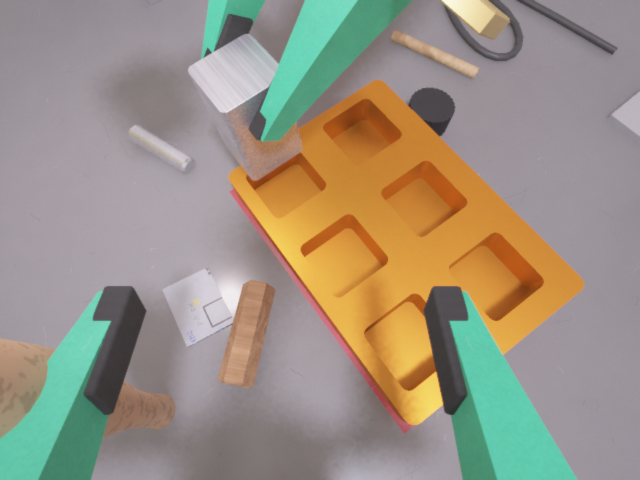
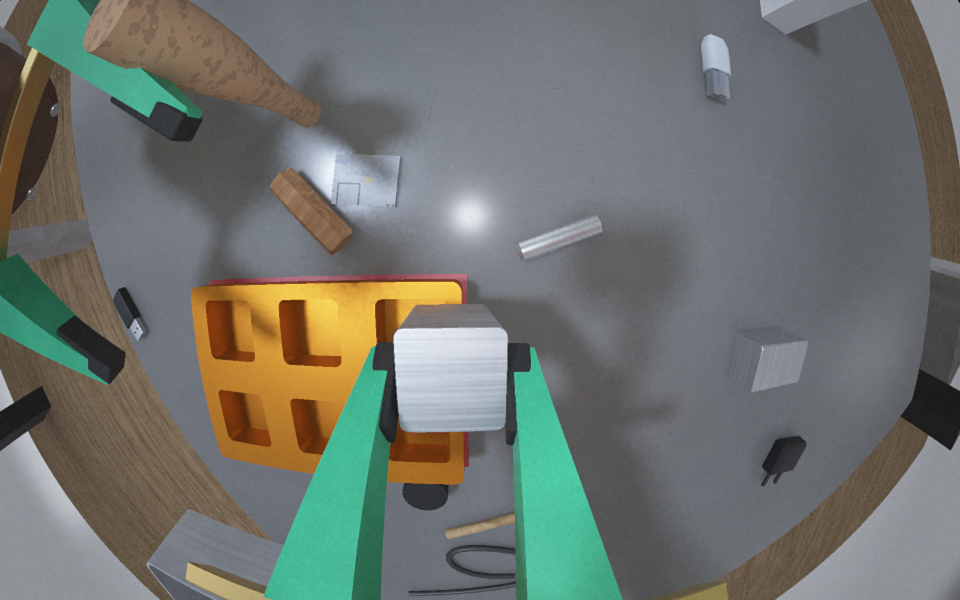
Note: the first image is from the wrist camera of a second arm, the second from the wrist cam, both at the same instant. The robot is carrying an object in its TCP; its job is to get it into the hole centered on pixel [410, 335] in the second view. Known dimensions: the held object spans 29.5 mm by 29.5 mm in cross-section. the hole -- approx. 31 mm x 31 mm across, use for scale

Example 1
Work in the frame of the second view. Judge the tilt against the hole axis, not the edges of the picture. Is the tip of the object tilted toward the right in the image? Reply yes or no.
no

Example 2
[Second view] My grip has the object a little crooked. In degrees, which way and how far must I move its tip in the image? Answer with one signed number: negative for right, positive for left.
-3.4°

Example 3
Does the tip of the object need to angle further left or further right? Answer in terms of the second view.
Further right

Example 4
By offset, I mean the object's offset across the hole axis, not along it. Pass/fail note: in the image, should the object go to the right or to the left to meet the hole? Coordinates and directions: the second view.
To the left

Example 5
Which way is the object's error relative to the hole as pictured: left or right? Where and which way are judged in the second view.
Right

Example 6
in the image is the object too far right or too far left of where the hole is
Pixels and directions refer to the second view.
too far right
